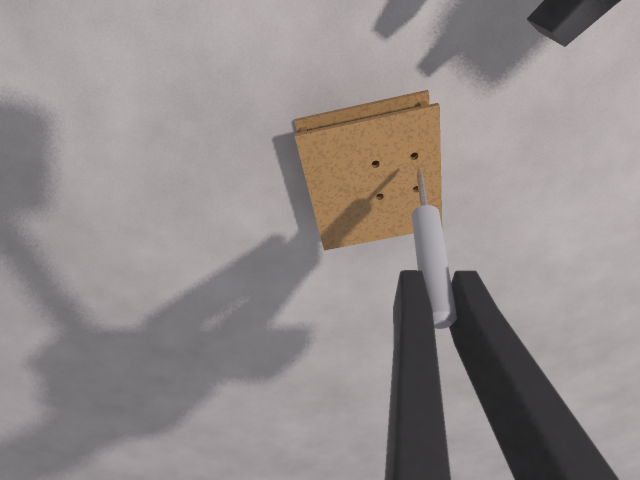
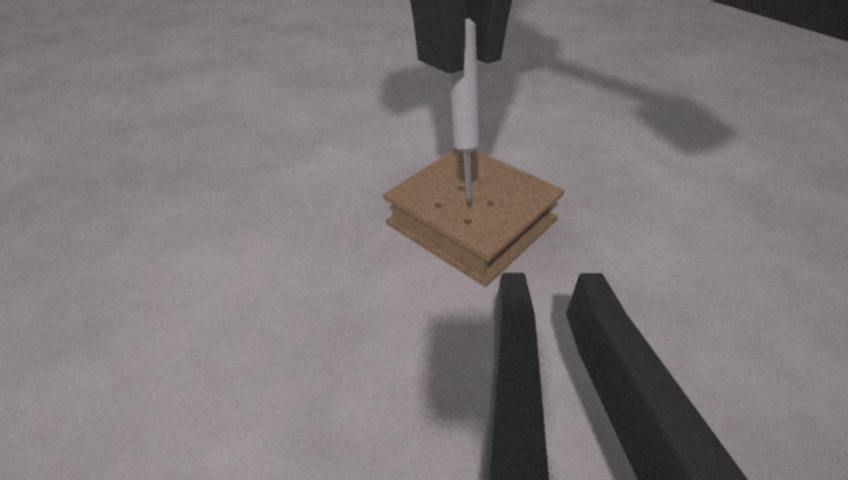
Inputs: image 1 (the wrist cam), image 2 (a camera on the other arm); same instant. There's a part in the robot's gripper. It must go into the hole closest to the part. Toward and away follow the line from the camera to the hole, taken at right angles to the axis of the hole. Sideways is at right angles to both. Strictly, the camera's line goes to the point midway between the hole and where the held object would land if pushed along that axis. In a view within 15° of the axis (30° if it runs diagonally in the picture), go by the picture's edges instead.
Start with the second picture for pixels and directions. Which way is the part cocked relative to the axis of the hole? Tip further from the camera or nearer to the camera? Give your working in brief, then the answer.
If it were straight, the part would be seen about 51° from end-on
It's seen about 66° from end-on
Its back end leans 66 - 51 = 15° further from the camera, so its tip points nearer to the camera
Final answer: nearer
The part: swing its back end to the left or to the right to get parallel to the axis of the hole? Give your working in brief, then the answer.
Tip at (469, 202)
50 mm back along its center line: (463, 84)
If it were straight, that would be at (476, 94)
The difference has a component of 13.7 px to the left
At about 2.67 px/mm, that's 13.7 / 2.67 = 5.1 mm
Its back end leans asin(5.1 / 50) = 6° that way, so its tip points to the right
Final answer: right
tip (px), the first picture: (418, 168)
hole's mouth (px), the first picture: (414, 156)
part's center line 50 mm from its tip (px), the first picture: (432, 266)
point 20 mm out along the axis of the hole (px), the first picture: (425, 178)
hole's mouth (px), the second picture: (467, 221)
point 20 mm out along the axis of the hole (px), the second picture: (469, 186)
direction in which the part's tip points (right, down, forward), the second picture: [0.09, 0.88, 0.47]
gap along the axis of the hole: 10.6 mm
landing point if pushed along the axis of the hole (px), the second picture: (467, 220)
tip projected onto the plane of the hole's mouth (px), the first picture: (412, 157)
